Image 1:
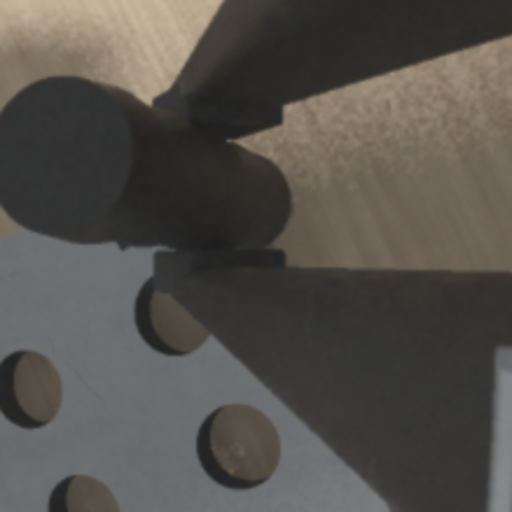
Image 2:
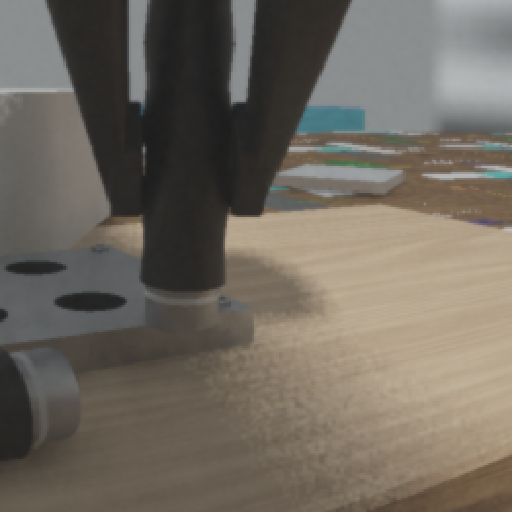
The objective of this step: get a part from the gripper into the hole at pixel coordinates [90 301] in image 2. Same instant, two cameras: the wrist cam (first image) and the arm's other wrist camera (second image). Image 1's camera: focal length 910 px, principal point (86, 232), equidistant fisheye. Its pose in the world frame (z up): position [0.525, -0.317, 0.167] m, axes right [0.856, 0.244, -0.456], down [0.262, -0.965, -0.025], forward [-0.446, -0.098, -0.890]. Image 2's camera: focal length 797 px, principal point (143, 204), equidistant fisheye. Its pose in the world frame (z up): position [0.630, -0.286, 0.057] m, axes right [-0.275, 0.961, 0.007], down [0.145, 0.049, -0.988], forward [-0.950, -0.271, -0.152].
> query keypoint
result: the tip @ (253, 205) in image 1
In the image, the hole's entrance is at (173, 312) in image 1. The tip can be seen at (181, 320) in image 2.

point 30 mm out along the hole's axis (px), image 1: (103, 323)
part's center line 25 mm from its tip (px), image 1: (214, 195)
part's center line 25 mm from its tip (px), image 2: (185, 200)
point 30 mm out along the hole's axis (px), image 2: (89, 167)
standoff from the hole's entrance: 0.5 mm
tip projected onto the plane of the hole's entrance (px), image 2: (181, 323)
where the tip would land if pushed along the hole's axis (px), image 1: (254, 205)
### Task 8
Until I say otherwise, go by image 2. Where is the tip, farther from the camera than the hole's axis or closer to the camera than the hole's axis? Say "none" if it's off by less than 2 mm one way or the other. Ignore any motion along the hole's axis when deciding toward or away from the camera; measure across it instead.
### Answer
closer
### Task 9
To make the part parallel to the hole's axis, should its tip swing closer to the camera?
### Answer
yes
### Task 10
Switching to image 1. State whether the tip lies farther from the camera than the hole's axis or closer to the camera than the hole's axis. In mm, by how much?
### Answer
15.9 mm closer
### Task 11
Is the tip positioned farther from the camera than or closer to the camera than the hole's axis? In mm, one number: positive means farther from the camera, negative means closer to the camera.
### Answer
-15.9
